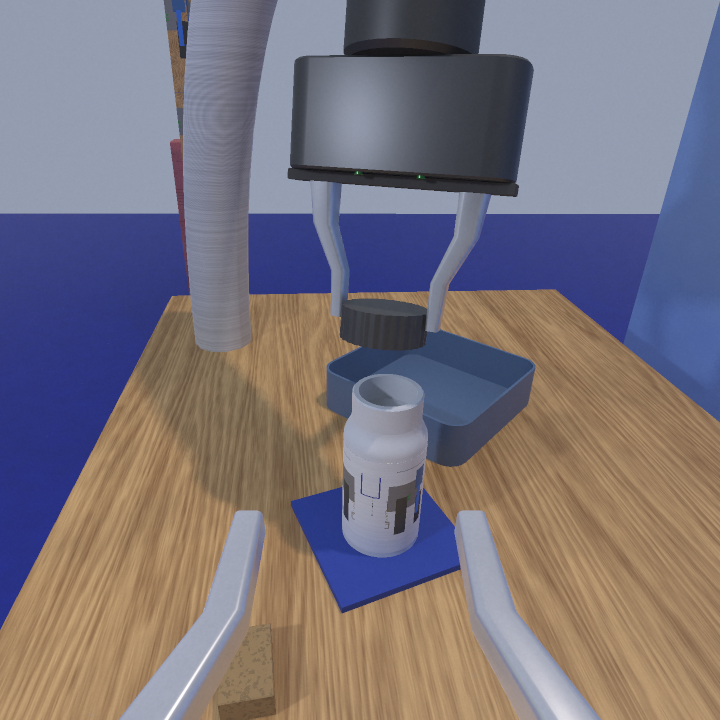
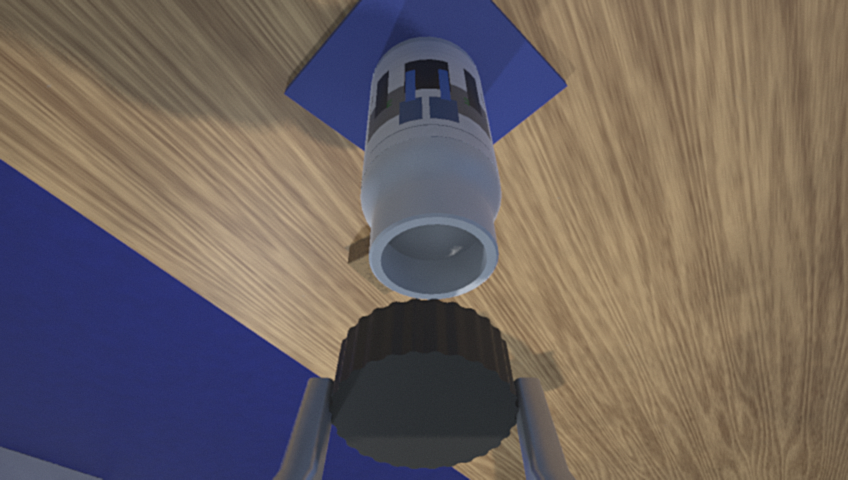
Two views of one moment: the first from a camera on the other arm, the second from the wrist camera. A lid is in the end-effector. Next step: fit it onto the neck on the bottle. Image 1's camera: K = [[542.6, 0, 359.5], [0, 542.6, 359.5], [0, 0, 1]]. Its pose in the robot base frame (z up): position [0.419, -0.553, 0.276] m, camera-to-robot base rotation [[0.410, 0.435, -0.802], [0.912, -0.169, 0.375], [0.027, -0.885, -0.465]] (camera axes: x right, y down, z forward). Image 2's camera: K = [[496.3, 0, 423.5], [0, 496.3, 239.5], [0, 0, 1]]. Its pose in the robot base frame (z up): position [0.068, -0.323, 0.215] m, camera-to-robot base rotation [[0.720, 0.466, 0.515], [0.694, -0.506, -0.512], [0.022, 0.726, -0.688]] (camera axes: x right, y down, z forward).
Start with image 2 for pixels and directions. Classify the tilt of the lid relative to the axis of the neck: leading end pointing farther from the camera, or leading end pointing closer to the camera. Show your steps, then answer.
Leading end at (423, 361)
10 mm back along its center line: (423, 388)
If it were straight, that would be at (424, 392)
The difference has a component of 3.3 px closer to the camera
At about 1.63 px/mm, that's 3.3 / 1.63 = 2.0 mm
Its rear end leans asin(2.0 / 10) = 12° that way, so its leading end points farther from the camera
Answer: farther

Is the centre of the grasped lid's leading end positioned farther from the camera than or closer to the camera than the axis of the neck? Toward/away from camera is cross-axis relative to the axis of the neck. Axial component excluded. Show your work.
Image 2: leading end at (423, 361), neck at (434, 261)
Image 1: leading end at (382, 338), neck at (388, 390)
Let g be the gap along the axis, d the offset away from image 2's camera, and s the offset to the right in image 2
s ≈ -4.4 mm
In image 2 it looks 29.9 mm out along the axis: 0.76 g + 0.65 d + 0.01 s = 29.9
In image 1 it looks 30.3 mm out along the axis: 0.86 g - 0.49 d - 0.14 s = 30.3
Solving: g = 36.5 mm, d = 3.4 mm
Answer: farther

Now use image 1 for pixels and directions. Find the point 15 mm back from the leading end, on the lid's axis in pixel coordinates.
(385, 313)

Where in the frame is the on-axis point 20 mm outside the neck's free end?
(390, 362)

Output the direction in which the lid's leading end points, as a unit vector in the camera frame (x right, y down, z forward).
[-0.08, 0.96, 0.28]

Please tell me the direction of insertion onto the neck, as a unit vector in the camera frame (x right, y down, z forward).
[-0.03, 0.88, 0.47]

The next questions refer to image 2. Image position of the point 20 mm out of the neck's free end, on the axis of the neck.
(436, 309)

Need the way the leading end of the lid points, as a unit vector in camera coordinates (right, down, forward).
[0.00, -0.57, 0.82]

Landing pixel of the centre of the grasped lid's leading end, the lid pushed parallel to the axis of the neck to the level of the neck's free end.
(421, 268)

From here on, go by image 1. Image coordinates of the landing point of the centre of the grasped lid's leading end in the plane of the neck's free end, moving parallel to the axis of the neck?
(379, 391)
